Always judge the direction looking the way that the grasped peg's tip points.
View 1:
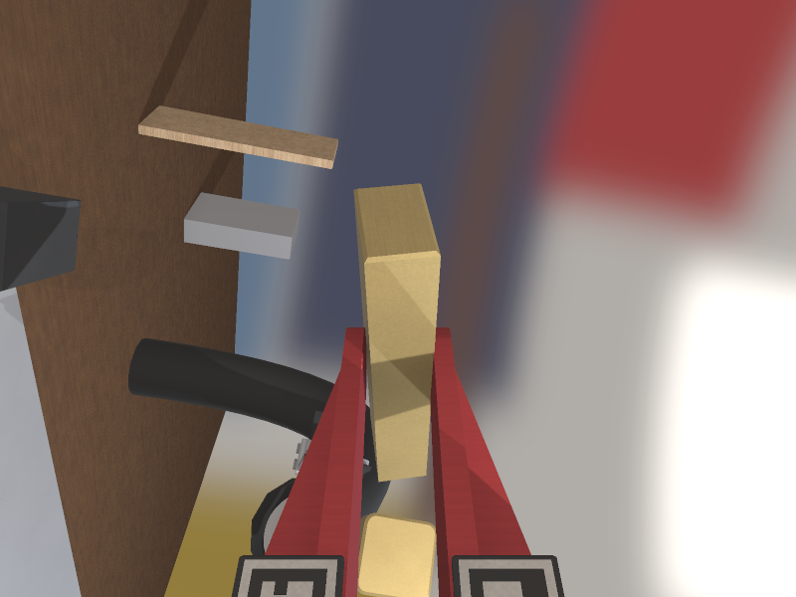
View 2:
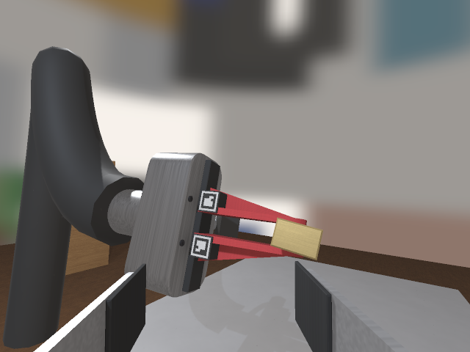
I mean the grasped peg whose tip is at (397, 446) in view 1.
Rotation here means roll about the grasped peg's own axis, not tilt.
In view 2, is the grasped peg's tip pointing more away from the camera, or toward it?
Toward

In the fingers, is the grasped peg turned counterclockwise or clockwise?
Counterclockwise
